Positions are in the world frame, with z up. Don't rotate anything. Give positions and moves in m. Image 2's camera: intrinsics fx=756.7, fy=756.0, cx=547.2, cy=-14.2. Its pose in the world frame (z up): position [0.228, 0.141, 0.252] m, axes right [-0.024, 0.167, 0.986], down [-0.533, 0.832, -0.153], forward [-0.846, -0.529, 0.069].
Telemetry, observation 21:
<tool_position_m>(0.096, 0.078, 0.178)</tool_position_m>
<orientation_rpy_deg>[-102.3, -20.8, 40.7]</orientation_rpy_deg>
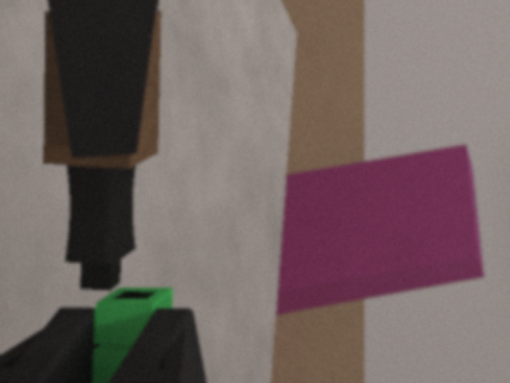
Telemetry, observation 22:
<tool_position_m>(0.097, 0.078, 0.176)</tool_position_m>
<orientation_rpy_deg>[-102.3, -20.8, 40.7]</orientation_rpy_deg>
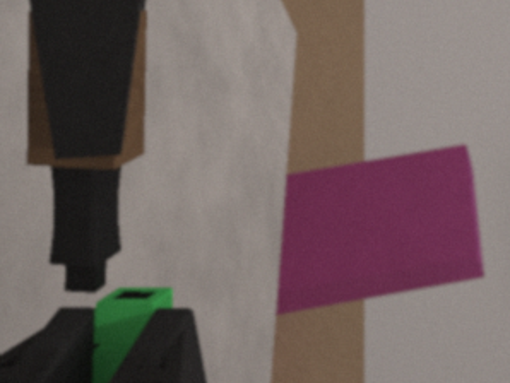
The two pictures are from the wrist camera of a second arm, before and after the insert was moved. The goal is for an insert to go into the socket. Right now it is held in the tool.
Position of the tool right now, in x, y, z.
(0.097, 0.078, 0.176)

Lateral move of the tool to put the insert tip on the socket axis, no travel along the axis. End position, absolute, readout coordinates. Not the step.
(0.096, 0.079, 0.185)

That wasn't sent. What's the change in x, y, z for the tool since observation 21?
(0.001, 0.000, -0.002)
